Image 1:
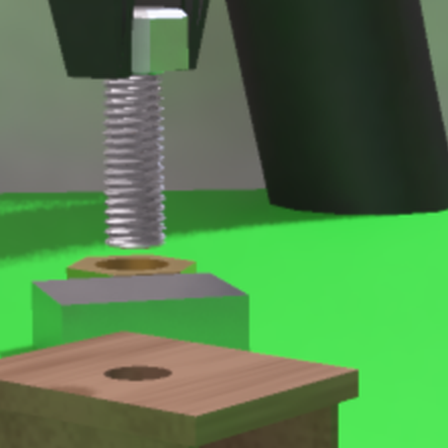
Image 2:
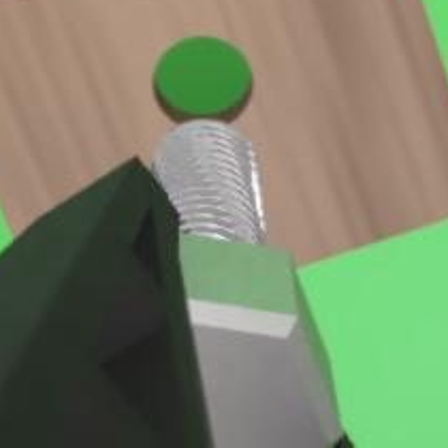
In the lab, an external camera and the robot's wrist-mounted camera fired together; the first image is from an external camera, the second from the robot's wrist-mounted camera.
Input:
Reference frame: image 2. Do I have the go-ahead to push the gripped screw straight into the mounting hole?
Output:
Yes. It's lined up and straight, so guide it straight in.
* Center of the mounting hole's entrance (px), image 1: [137, 373]
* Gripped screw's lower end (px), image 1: [135, 245]
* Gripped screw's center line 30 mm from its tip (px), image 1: [132, 91]
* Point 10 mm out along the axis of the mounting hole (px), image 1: [136, 324]
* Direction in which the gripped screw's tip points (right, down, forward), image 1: [-0.03, 0.97, 0.23]
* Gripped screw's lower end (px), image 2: [203, 166]
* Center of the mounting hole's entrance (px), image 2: [202, 83]
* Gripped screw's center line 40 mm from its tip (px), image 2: [204, 378]
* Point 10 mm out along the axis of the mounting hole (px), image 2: [203, 112]
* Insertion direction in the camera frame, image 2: [0.00, -0.24, 0.97]
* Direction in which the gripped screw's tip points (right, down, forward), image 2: [0.00, -0.24, 0.97]
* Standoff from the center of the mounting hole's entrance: 25.8 mm
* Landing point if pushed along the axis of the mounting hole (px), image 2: [202, 83]
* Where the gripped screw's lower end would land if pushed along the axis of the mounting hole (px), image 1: [137, 373]
